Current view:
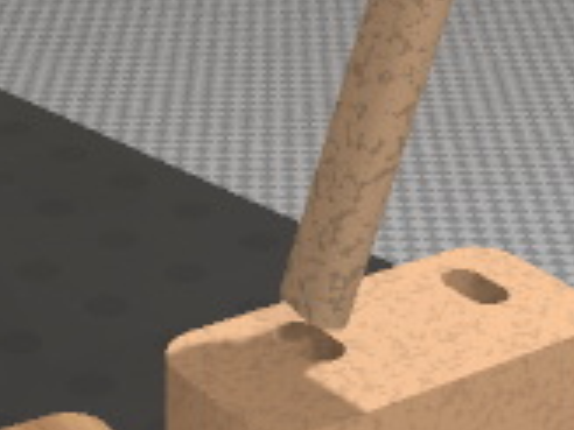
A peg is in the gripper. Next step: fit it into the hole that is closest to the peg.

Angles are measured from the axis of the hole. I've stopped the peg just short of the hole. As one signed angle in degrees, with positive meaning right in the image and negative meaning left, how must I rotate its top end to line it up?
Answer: -13.7°
